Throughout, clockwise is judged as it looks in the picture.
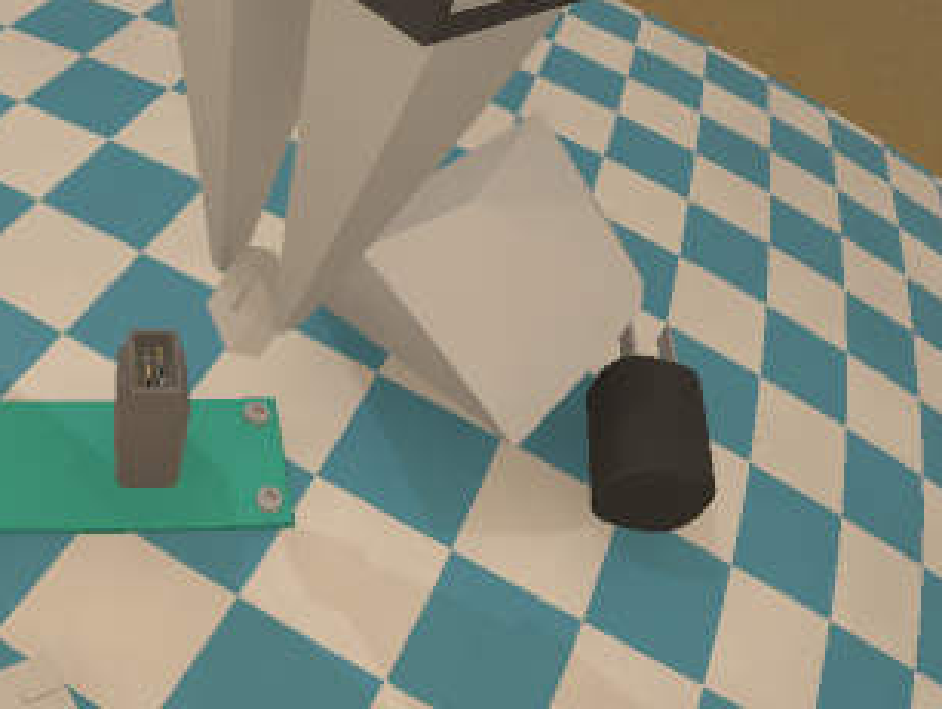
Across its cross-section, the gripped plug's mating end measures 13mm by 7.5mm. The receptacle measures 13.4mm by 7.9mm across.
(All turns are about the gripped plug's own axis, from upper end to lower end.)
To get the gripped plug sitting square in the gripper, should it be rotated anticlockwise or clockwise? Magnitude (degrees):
anticlockwise, 20°
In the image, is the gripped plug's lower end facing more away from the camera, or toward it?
away
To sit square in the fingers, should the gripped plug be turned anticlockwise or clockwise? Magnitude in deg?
anticlockwise, 20°
